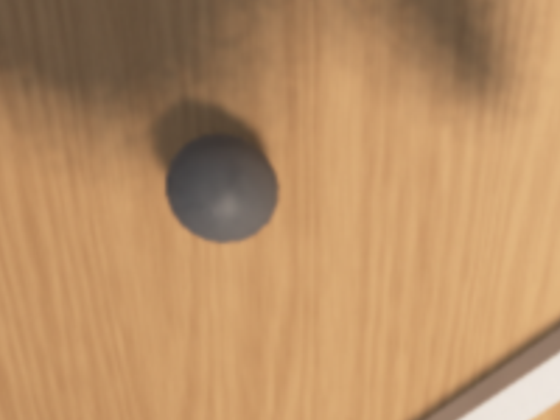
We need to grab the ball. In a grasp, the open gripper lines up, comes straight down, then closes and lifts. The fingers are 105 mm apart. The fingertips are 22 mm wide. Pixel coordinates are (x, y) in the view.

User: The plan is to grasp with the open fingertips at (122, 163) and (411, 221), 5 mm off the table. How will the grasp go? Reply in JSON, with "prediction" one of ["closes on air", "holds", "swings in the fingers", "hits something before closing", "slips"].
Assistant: {"prediction": "holds"}
